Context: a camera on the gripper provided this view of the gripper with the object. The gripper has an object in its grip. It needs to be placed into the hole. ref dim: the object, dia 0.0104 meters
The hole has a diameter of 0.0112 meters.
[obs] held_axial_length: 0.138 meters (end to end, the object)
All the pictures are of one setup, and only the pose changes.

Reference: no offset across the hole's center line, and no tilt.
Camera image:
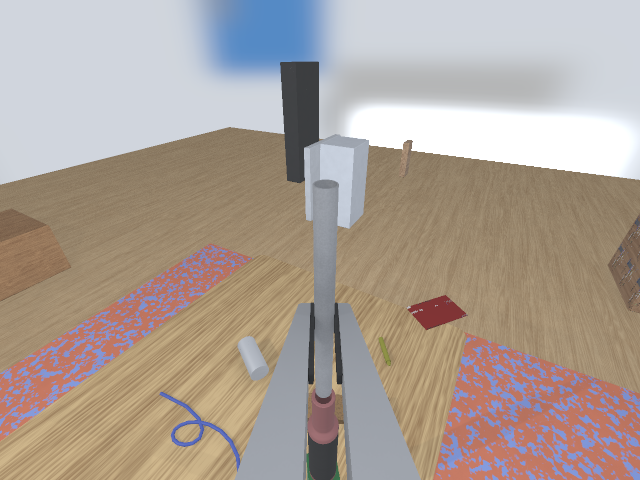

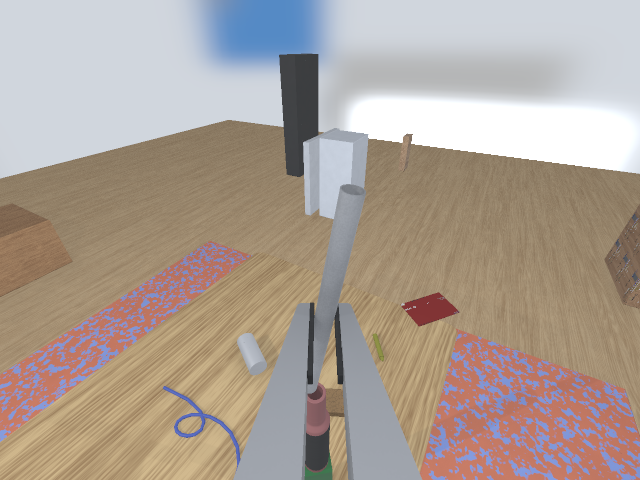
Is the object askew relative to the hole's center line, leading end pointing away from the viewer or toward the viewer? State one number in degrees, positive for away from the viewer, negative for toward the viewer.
1.4

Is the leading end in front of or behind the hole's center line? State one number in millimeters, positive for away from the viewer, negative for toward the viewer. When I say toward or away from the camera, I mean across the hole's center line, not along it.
-7.5

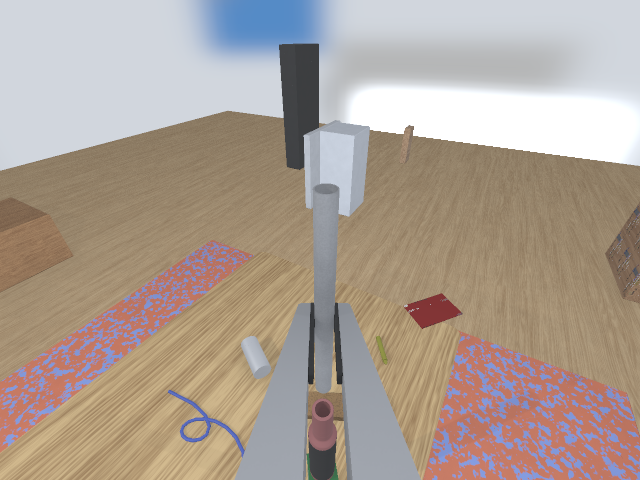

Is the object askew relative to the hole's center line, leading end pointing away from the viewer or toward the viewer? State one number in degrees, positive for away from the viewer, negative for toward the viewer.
0.0

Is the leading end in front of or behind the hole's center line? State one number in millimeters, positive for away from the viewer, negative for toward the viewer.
0.2
